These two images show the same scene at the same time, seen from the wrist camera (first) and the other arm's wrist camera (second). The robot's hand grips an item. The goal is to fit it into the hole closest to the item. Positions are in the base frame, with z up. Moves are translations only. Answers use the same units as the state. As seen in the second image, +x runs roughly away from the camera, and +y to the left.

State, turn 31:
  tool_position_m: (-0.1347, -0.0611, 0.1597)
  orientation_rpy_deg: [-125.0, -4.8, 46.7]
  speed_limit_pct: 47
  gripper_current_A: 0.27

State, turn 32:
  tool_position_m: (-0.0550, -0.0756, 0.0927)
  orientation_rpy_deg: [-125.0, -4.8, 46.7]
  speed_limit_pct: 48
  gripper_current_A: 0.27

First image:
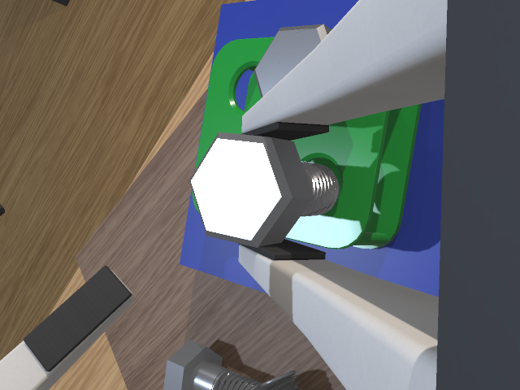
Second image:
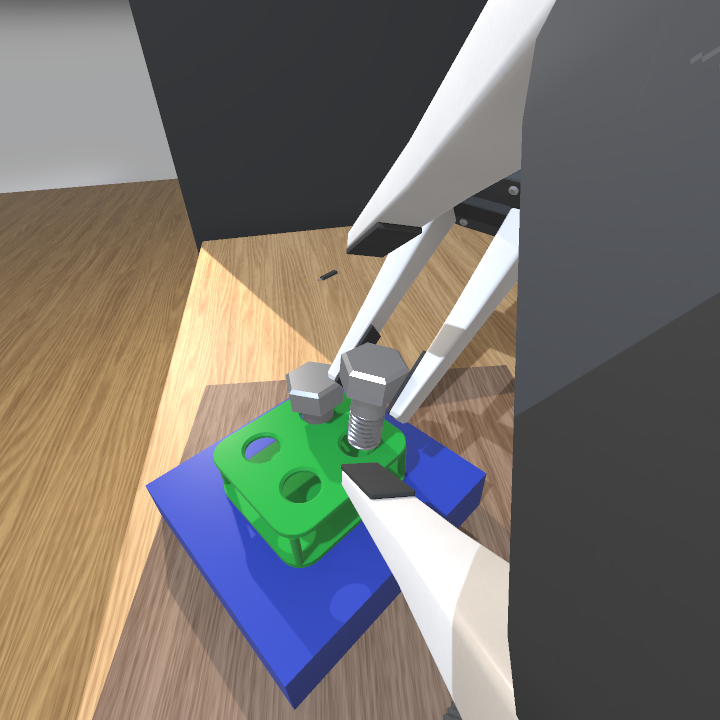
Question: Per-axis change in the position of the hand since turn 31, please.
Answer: (0.0797, -0.0145, -0.0670)

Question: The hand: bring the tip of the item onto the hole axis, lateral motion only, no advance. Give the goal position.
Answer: (-0.0547, -0.0725, 0.0927)

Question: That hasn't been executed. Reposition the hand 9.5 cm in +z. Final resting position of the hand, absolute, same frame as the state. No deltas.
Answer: (-0.0550, -0.0756, 0.1877)
